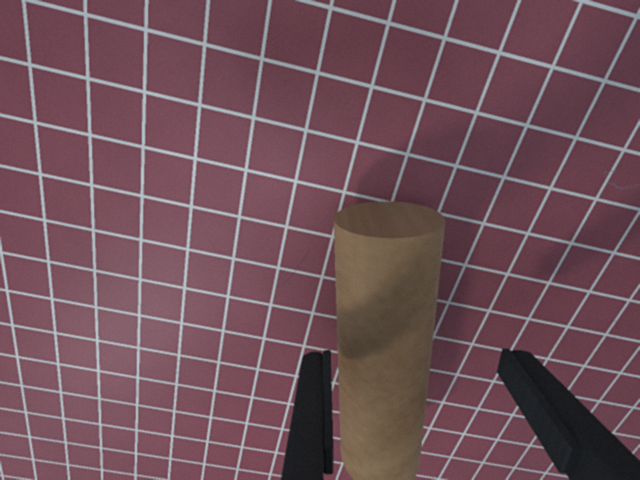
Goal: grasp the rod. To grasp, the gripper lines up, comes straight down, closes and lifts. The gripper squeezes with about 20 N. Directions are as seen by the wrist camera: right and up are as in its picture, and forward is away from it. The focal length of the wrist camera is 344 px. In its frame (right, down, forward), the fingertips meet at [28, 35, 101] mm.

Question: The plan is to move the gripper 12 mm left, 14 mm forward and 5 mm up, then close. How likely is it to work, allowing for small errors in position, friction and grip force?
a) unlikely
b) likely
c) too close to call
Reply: b

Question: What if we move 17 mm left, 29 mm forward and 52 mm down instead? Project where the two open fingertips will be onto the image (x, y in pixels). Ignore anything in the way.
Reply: [284, 471] and [414, 470]
